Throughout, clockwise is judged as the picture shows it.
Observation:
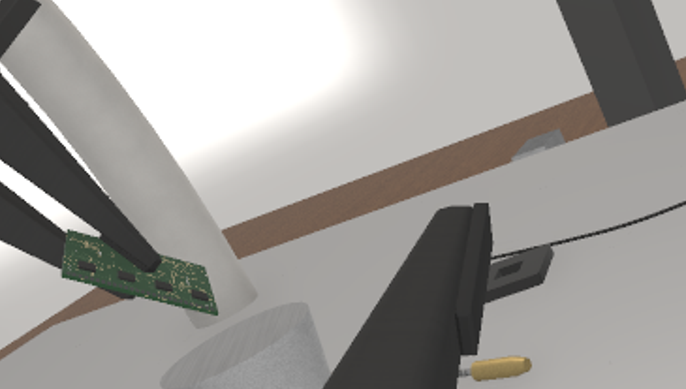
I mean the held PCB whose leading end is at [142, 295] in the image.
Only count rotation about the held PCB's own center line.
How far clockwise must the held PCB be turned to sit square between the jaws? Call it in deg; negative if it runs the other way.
+15
